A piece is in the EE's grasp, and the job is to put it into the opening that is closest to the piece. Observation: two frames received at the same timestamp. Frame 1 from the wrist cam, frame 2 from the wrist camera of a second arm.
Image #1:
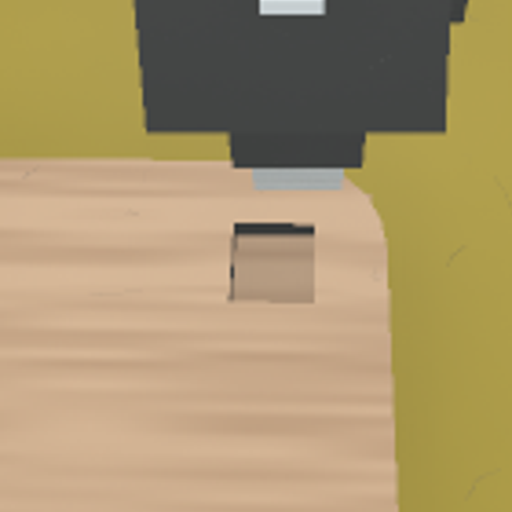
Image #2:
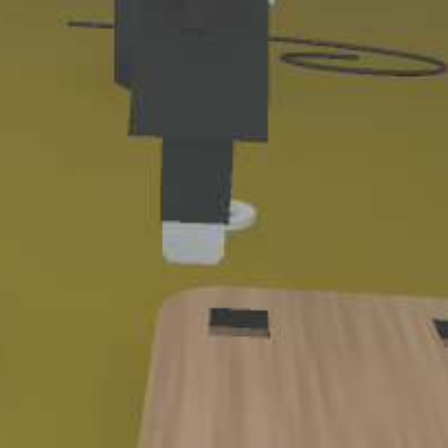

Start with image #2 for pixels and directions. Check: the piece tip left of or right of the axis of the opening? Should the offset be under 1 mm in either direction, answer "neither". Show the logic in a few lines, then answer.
Tip at (193, 254), opening at (239, 322)
Gap along the axis ≈ 14.3 mm
Pushed straight in, it lands at (190, 311)
Its miss has a component of 49.3 px left
Scale that way ≈ 4.43 px/mm
Offset = 49.3 / 4.43 = 11.1 mm
Final answer: left
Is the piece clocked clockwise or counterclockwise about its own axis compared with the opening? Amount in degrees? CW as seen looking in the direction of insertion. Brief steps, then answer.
Across its tip, its midline runs from (170, 253) to (216, 255)
Matched to the opening, that would run from (170, 252) to (216, 255)
So it's rolled about 1° counterclockwise
Final answer: counterclockwise, 1 degree
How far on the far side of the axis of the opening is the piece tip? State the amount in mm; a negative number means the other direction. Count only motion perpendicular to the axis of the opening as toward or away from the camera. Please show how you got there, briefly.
Image #2: tip at (193, 254), opening at (239, 322)
Image #1: tip at (298, 159), opening at (272, 262)
Let g be the gap along the axis, d the offset away from image #2's camera, and s the offset to the right in image #2
s ≈ -11.1 mm
In image #2 it looks 14.4 mm out along the axis: 0.89 g + 0.46 d + 0.01 s = 14.4
In image #1 it looks 5.4 mm across the axis (right is positive): 0.99 d - 0.13 s = 5.4
Solving: g = 14.2 mm, d = 4.0 mm
Final answer: 4.0
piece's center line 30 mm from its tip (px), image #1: (296, 49)
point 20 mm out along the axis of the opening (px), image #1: (268, 209)
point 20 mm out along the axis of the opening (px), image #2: (245, 240)
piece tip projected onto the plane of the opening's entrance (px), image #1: (299, 199)
